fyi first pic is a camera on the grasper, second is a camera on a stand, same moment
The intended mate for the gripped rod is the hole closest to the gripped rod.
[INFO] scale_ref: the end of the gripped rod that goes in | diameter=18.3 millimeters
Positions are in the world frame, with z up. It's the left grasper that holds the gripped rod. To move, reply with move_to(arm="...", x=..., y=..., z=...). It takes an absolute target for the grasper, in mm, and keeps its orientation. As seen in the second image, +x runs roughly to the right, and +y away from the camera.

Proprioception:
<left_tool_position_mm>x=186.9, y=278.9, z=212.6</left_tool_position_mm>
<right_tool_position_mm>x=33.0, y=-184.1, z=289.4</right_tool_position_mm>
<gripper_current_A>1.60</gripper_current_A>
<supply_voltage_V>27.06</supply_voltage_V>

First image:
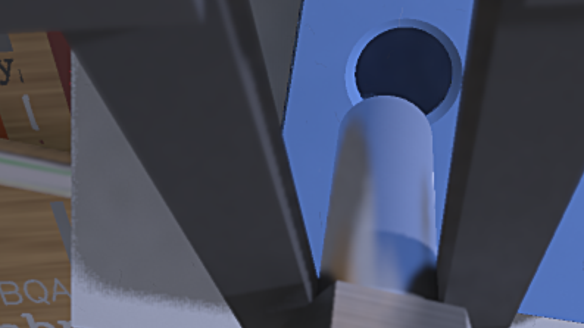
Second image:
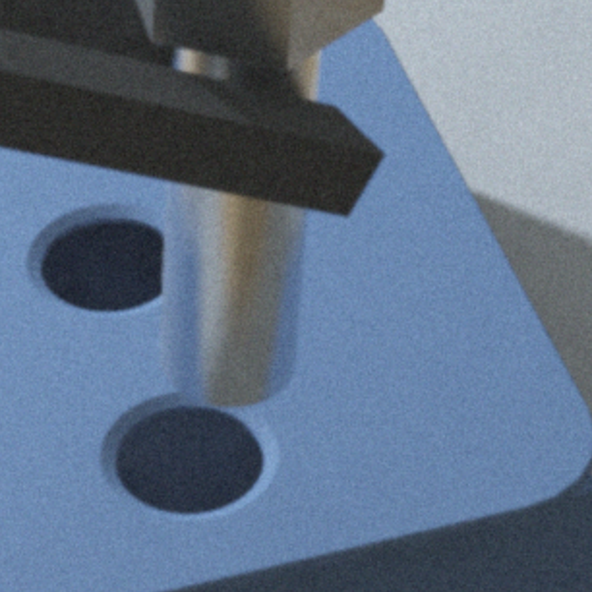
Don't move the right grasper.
move_to(arm="right", x=33.0, y=-184.1, z=289.4)
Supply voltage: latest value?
27.06 V
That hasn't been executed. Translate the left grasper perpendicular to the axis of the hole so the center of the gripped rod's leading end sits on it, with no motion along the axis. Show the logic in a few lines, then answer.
Now at x=186.9, y=278.9, z=212.6
Move by x=-5.9, y=1.4, z=0.0
x: 186.9 - 5.9 = 181.0
y: 278.9 + 1.4 = 280.3
z: 212.6 + 0.0 = 212.6
=> move_to(arm="left", x=181.0, y=280.3, z=212.6)
